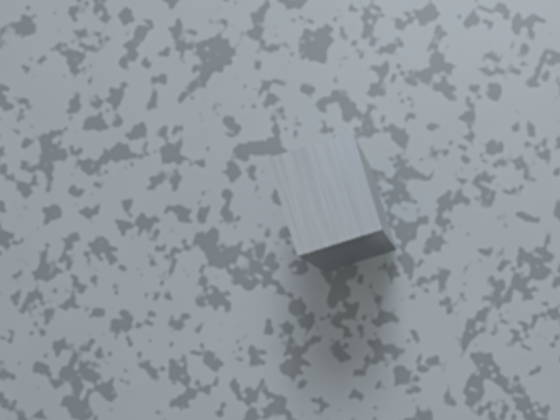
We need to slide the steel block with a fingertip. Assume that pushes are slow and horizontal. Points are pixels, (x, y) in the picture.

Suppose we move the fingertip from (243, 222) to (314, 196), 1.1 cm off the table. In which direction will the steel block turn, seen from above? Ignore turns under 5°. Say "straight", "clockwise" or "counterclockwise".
clockwise
